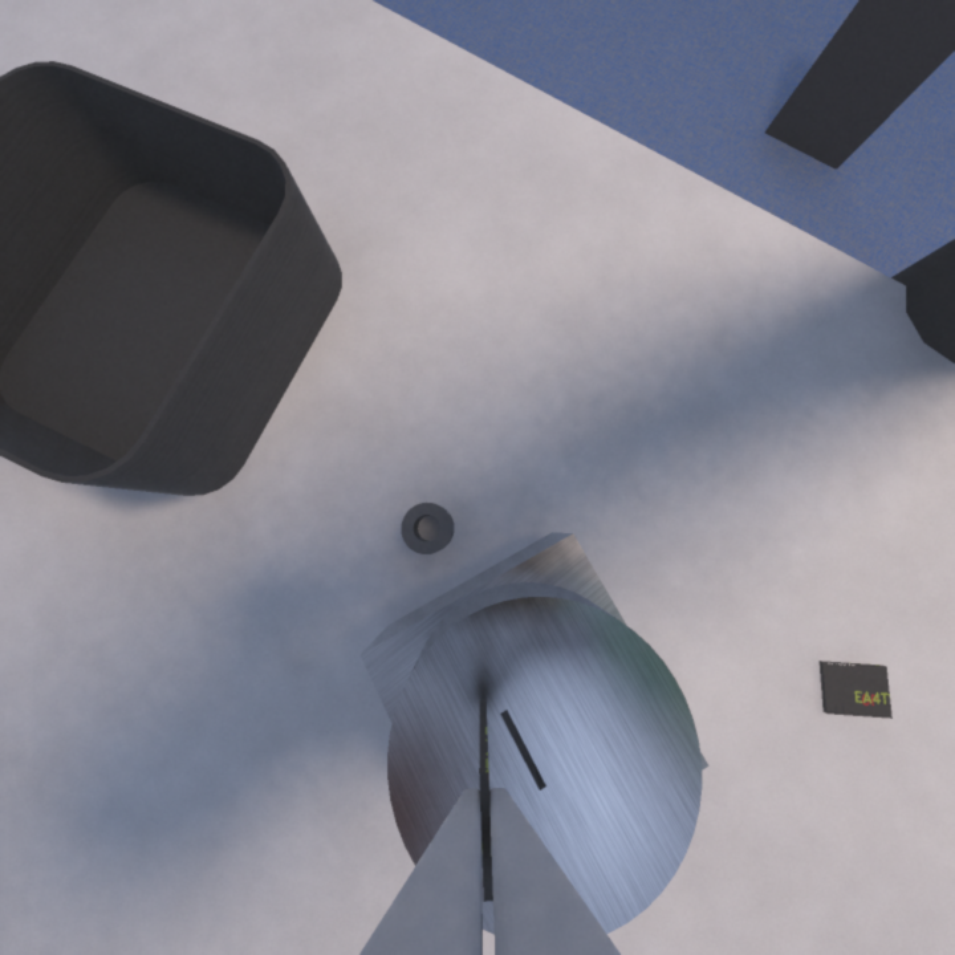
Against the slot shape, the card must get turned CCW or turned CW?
CCW
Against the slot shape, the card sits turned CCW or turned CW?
CW
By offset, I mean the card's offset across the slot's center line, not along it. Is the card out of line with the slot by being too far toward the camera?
Yes
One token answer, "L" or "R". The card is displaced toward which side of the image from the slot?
L
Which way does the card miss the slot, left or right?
left
